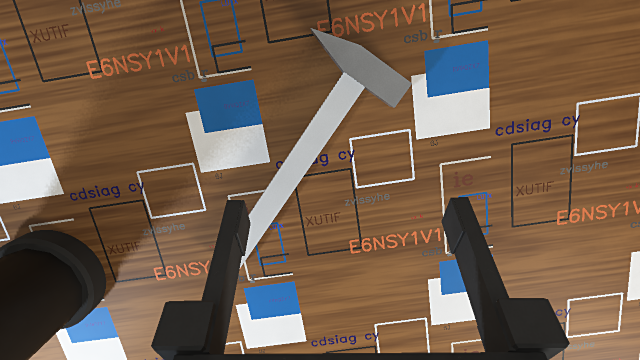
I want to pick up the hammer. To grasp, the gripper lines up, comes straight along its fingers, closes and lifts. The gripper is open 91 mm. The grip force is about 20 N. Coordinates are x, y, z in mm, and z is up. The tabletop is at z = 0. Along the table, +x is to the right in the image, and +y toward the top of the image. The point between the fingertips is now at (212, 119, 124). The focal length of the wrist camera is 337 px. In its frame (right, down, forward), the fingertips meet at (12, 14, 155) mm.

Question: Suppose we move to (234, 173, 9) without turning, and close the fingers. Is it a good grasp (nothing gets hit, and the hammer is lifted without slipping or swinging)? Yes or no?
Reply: Yes

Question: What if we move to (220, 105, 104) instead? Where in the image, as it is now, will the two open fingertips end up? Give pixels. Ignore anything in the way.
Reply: (272, 224) and (445, 222)

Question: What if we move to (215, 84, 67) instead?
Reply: (275, 230) and (414, 229)

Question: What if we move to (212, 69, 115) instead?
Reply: (257, 294) and (429, 292)

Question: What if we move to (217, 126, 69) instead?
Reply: (275, 168) and (424, 167)

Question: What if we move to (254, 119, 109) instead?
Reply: (338, 201) and (519, 199)

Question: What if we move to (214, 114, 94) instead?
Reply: (264, 200) and (429, 198)

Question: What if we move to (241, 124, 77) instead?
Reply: (313, 174) and (468, 172)

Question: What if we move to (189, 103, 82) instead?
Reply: (225, 212) and (378, 210)
